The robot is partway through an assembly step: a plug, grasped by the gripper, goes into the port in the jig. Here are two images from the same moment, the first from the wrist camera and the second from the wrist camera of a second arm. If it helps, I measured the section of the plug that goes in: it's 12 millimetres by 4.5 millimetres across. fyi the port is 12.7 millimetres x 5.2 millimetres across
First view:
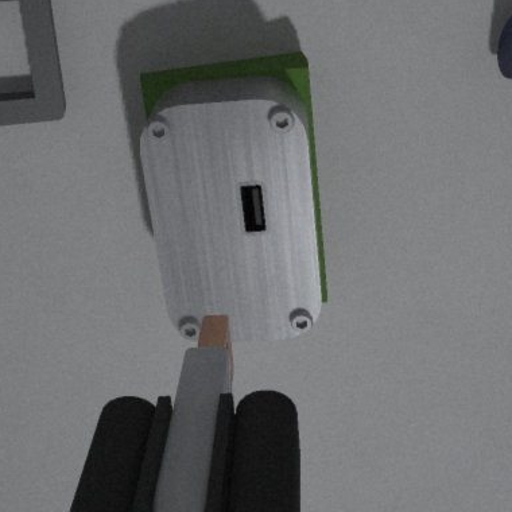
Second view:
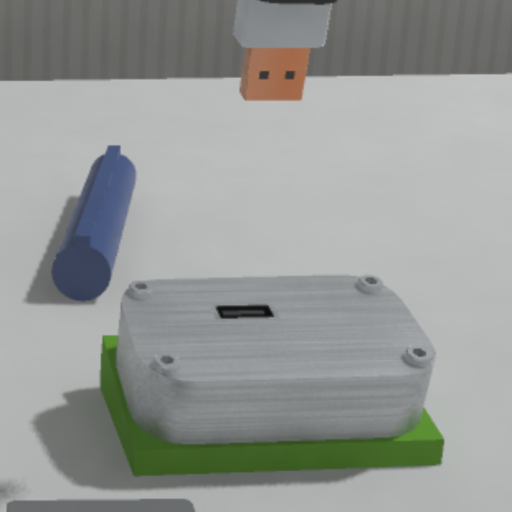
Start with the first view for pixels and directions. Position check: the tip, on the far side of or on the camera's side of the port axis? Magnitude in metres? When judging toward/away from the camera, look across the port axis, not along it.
0.0018 m to the camera's side
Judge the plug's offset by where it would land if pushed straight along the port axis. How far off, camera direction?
1.8 mm too close to the camera.
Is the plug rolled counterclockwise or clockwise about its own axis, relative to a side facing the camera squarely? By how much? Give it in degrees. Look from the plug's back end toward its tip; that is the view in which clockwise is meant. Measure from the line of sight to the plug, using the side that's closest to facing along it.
13 degrees counterclockwise
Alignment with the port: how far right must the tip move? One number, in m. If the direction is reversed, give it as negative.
0.0033
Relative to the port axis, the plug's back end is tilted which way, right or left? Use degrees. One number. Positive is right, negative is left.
0
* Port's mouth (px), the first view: [253, 208]
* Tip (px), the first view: [218, 342]
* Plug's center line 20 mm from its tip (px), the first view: [206, 423]
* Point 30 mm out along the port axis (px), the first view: [245, 276]
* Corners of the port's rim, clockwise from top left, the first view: [239, 186], [261, 184], [266, 230], [245, 232]
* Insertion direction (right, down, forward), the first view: [0.00, -0.37, 0.93]
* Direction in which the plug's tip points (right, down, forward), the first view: [0.00, -0.37, 0.93]
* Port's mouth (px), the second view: [244, 311]
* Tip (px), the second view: [270, 96]
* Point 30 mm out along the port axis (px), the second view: [262, 197]
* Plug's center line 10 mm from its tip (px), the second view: [276, 50]
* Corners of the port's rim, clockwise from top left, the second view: [214, 306], [268, 304], [274, 317], [220, 318]
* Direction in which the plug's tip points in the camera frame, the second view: [-0.02, 0.88, 0.47]
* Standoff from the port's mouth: 0.0553 m
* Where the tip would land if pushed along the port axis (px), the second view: [237, 319]
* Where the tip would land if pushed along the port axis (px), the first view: [240, 200]
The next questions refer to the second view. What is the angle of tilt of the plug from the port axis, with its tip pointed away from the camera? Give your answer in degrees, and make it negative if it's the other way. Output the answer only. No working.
0
